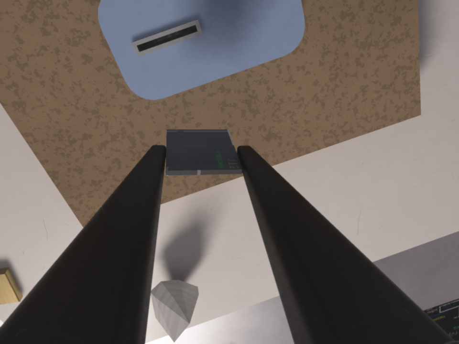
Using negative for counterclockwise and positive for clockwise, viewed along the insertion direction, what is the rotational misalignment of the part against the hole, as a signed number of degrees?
+21°
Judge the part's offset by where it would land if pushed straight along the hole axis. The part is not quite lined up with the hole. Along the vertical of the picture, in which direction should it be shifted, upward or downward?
Upward
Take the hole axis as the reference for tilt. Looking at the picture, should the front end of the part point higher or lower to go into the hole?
lower
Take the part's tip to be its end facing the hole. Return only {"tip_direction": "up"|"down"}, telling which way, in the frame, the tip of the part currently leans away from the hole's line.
{"tip_direction": "up"}
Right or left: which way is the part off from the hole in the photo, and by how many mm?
Right, 9.4 mm
